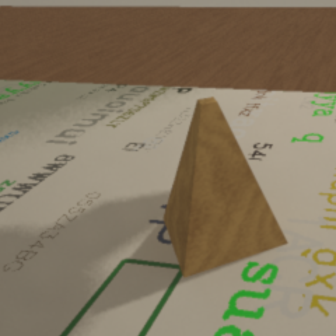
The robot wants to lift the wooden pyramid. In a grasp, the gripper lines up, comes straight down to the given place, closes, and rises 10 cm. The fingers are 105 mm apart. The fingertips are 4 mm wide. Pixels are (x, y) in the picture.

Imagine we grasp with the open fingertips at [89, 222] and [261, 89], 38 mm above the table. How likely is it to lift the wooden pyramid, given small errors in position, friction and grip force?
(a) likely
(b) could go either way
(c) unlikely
c
